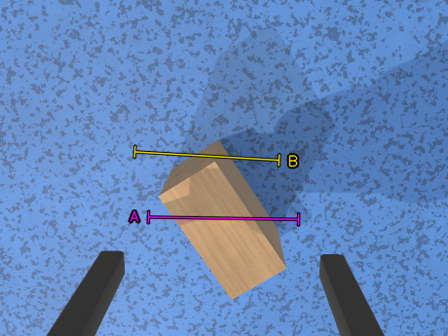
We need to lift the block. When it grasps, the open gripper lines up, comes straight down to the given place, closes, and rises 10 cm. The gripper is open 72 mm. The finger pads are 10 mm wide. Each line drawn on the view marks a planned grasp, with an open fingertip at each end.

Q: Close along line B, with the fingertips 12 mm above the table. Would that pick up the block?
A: No
